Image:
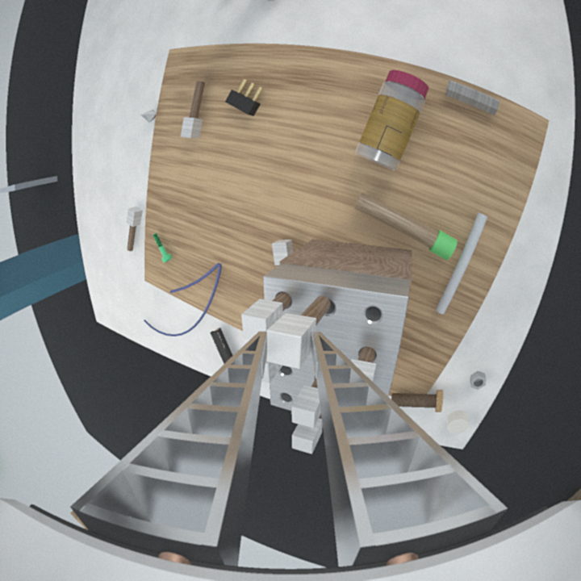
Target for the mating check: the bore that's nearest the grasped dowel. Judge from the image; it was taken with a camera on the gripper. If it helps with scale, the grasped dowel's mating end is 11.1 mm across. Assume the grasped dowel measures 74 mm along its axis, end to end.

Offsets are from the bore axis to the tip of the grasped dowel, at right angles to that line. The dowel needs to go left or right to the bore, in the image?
Right
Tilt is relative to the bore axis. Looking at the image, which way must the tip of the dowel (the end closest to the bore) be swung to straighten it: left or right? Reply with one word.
right
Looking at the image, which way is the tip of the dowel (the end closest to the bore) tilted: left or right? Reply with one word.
left
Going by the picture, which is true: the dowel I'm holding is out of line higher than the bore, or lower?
higher
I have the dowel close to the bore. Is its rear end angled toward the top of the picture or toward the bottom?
Top
